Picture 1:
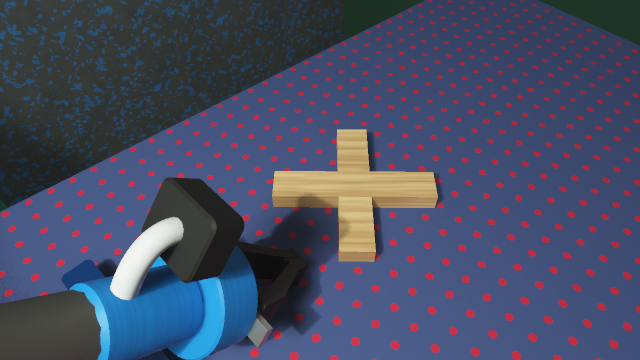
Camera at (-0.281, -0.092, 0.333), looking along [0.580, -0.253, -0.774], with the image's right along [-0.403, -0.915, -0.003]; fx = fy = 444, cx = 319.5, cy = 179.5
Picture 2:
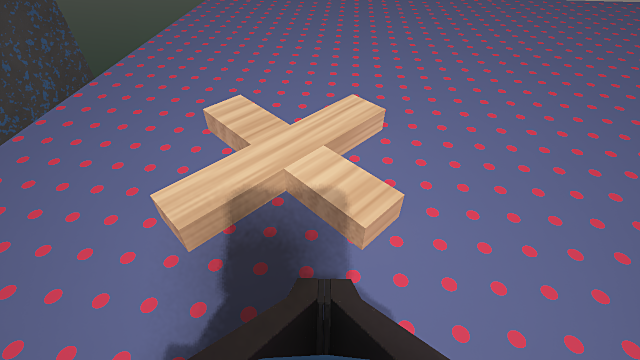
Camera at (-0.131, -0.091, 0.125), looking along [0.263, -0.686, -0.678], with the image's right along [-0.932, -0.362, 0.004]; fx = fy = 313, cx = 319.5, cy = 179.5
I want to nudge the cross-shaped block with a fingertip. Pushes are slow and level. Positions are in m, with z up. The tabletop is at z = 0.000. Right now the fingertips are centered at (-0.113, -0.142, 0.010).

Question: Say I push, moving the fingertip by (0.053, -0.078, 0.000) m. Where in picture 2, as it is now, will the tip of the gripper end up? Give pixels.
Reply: (286, 156)

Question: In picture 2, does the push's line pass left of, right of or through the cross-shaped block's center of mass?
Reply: Through it

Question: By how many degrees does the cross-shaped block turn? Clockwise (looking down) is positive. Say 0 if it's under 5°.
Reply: 0
